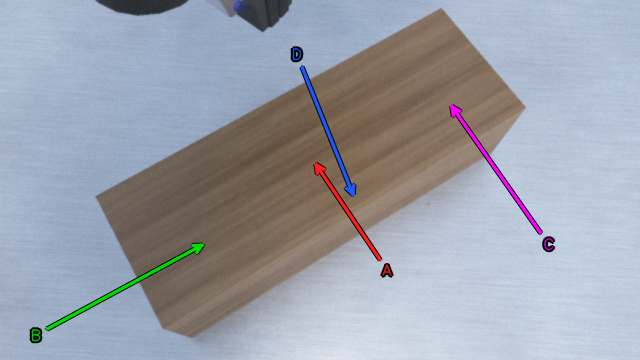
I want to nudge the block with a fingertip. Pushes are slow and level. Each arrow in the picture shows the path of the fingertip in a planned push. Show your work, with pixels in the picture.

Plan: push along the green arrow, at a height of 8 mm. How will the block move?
Center of mass: [317, 171]
Path: [47, 328] to [201, 245]
Looking along the push, its line passes 1 mm left of the center of mass.
That leaves almost no lever to turn it.
Answer: It slides along with almost no turn.
